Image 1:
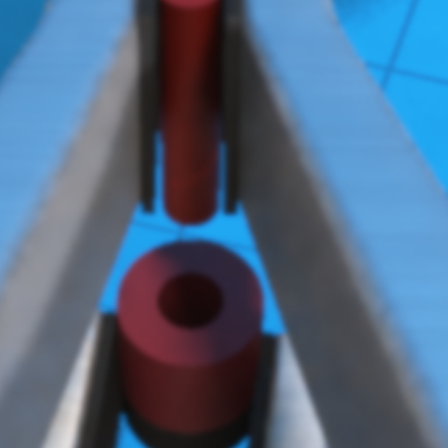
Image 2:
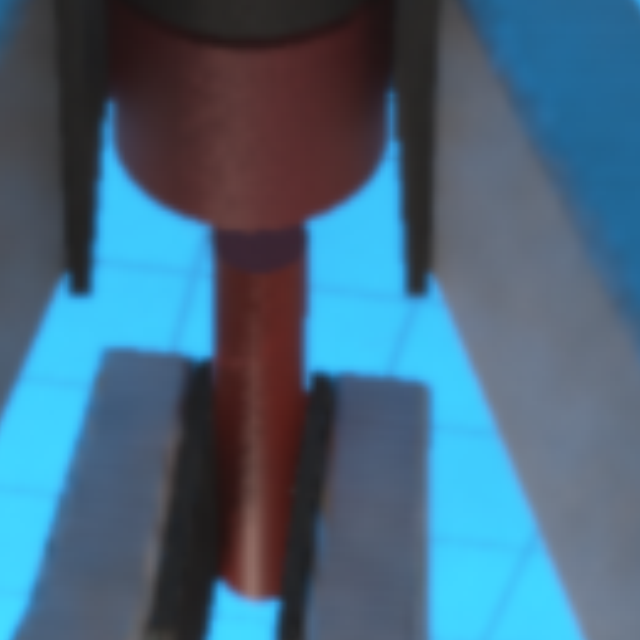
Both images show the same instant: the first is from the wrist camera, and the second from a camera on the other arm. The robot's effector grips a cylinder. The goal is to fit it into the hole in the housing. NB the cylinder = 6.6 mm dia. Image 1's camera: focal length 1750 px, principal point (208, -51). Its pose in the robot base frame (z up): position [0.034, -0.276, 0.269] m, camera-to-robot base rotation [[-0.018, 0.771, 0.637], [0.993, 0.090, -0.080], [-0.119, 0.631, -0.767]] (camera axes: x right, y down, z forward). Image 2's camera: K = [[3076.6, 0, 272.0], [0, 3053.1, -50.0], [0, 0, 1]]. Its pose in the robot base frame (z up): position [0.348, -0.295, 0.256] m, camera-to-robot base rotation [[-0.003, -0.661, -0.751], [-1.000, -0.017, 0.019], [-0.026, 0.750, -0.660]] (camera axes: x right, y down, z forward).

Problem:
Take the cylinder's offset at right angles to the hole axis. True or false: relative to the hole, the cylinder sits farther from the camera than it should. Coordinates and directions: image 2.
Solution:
True
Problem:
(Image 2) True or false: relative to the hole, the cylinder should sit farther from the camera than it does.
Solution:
False
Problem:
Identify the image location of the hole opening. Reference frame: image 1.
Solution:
(190, 300)
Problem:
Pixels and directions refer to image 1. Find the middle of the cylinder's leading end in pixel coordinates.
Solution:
(191, 203)
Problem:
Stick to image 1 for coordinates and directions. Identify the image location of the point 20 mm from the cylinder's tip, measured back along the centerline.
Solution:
(190, 90)
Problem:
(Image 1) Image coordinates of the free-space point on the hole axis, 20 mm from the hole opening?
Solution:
(190, 199)
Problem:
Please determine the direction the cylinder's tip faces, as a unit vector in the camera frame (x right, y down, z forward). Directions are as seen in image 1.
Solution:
[0.00, 0.70, 0.72]
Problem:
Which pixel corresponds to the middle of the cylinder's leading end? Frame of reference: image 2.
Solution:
(259, 235)
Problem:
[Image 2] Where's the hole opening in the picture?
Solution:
(251, 127)
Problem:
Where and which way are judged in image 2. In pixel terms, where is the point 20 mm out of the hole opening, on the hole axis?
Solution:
(252, 336)
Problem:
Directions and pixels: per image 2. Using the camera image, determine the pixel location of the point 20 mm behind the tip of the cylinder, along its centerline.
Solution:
(260, 425)
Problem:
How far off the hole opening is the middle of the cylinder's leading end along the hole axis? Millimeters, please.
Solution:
14 mm
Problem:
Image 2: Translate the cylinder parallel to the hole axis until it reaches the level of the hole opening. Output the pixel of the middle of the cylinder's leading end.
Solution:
(259, 85)
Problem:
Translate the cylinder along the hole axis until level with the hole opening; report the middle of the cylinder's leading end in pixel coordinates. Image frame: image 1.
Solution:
(191, 273)
